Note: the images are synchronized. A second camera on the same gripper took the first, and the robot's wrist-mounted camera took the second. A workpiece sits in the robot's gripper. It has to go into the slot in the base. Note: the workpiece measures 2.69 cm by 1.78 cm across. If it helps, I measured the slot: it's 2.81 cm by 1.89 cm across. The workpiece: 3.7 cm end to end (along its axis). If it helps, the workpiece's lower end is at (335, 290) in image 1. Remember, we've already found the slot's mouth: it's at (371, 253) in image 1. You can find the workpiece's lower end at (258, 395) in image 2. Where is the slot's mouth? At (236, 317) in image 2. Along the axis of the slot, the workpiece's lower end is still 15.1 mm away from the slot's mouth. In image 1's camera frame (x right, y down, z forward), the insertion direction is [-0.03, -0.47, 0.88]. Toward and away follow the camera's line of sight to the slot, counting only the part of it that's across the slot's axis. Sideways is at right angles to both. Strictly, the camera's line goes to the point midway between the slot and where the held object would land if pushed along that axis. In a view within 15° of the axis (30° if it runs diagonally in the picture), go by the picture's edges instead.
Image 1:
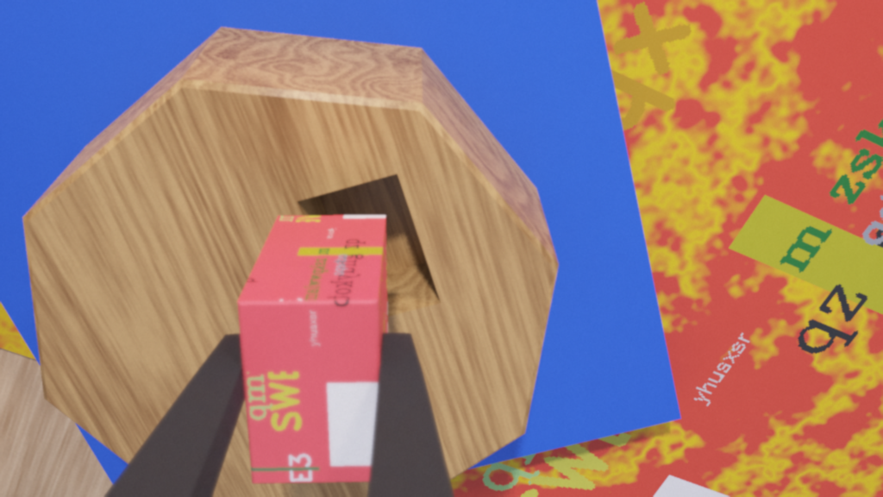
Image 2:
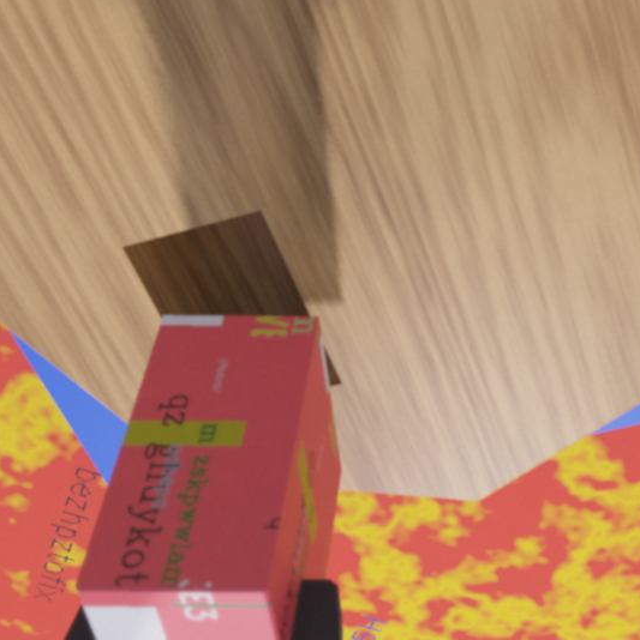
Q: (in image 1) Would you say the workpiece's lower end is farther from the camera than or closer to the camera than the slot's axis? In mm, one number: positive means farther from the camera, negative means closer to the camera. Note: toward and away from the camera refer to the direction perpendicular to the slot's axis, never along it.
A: -0.2
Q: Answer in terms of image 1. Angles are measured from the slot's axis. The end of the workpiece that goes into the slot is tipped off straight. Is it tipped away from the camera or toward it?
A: away
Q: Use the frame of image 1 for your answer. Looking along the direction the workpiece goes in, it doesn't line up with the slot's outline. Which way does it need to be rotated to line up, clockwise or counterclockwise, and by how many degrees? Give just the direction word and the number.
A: counterclockwise 16
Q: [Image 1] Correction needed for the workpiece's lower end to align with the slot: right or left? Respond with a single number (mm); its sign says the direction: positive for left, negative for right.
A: -5.6
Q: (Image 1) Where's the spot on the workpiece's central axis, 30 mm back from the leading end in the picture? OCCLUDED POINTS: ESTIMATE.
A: (318, 371)
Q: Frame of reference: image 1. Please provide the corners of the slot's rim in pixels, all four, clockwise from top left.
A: (296, 201), (397, 173), (441, 302), (347, 327)
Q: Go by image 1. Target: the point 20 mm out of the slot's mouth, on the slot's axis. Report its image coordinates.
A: (366, 310)
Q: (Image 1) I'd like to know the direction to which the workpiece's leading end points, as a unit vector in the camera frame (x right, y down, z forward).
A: [-0.03, -0.33, 0.94]
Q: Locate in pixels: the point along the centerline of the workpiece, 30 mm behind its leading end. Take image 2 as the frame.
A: (210, 606)
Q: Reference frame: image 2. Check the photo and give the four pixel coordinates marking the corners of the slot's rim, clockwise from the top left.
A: (121, 247), (260, 210), (342, 383), (213, 414)
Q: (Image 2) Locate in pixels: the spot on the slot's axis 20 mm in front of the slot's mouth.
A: (203, 414)
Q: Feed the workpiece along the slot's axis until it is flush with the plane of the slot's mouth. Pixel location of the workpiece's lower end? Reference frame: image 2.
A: (278, 324)
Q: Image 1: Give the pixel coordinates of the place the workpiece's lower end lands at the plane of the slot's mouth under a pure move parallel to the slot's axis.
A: (341, 249)
